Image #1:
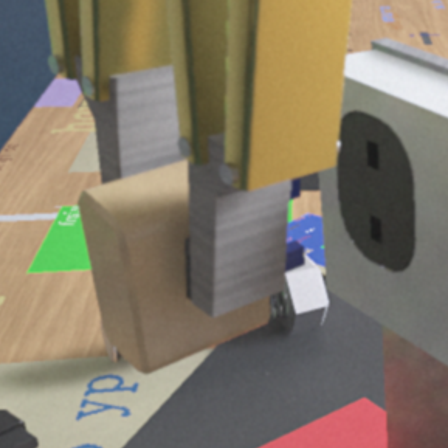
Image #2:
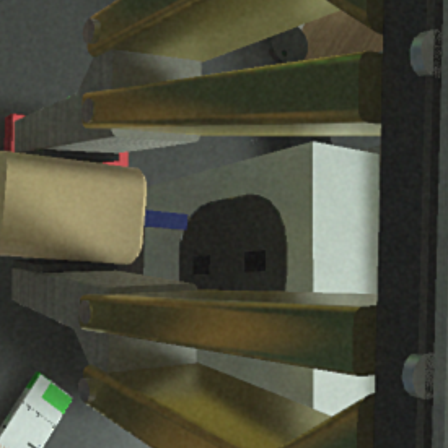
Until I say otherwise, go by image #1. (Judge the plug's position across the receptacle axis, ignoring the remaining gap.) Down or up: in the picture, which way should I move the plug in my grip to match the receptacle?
up
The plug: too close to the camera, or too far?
Too far
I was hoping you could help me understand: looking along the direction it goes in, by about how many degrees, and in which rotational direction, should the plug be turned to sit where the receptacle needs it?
7° counterclockwise
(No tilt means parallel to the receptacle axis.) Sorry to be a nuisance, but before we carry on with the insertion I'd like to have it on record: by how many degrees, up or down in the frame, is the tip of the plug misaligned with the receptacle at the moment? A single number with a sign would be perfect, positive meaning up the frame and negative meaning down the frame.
+3°
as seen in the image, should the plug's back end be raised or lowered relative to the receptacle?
it should be raised.
